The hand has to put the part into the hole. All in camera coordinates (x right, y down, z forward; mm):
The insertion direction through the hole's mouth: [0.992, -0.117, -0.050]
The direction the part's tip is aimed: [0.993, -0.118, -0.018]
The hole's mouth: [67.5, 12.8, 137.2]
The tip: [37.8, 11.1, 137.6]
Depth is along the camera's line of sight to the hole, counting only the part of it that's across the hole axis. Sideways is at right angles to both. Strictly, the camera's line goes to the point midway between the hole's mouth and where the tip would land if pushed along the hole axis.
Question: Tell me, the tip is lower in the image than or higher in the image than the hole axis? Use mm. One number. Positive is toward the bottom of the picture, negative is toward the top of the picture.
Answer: -5.0
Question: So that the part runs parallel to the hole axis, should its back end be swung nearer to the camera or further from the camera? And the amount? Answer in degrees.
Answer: further, 2°
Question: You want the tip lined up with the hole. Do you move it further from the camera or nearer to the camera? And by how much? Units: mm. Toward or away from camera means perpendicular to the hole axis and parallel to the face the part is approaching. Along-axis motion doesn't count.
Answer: further, 1.7 mm
